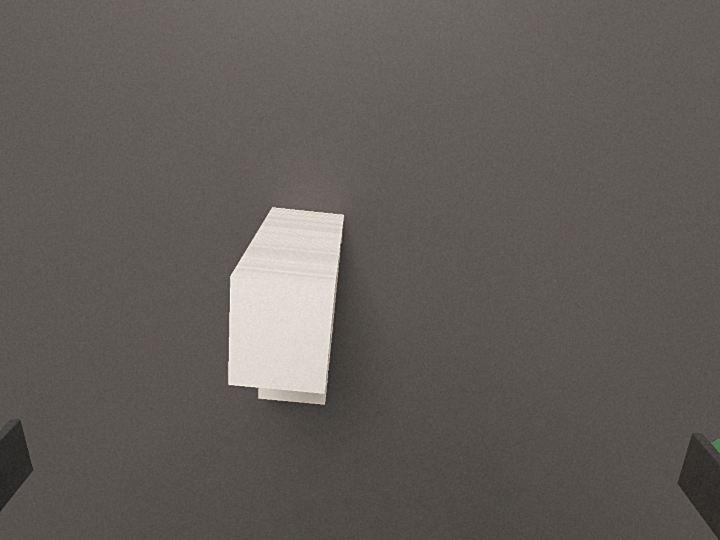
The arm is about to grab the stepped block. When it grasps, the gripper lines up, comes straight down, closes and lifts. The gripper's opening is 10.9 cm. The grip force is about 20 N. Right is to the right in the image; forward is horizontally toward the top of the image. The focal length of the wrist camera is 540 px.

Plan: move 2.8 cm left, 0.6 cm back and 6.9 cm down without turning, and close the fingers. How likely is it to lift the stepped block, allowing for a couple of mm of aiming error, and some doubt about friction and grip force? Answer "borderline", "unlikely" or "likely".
likely
